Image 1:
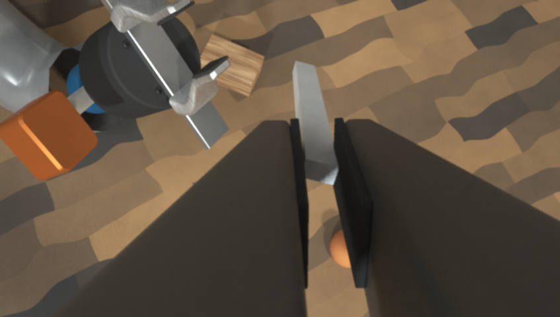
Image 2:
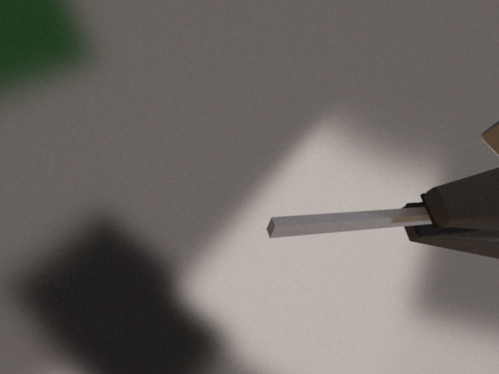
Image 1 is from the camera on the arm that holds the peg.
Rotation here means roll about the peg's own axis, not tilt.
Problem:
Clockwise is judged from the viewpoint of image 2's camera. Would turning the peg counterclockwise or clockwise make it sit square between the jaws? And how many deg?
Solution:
clockwise, 15°
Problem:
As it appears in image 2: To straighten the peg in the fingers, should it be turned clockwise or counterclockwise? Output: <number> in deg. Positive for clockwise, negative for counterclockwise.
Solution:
15
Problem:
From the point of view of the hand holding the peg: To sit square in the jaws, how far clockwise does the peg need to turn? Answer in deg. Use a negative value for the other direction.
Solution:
-15
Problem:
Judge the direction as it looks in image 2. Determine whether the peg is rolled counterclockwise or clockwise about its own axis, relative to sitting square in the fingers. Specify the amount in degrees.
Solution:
counterclockwise, 15°
